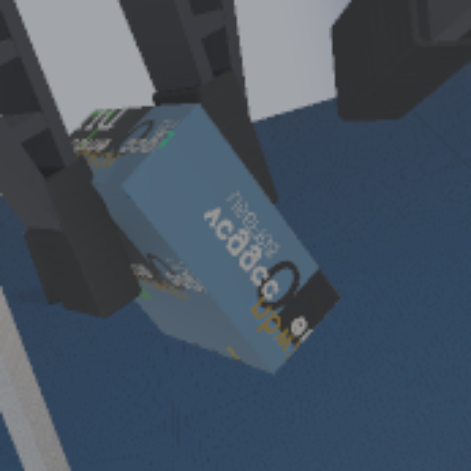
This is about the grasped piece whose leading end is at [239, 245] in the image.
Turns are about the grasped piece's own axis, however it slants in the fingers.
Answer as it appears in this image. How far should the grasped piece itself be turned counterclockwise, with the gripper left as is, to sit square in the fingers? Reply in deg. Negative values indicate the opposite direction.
-16
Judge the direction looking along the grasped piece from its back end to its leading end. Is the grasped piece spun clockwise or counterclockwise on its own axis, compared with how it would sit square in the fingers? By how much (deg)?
16 degrees clockwise
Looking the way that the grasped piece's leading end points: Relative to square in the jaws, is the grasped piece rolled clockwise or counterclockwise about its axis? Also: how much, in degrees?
16 degrees clockwise
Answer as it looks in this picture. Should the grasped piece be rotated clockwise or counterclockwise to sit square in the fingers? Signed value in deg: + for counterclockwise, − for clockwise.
-16
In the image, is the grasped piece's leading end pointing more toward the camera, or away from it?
toward
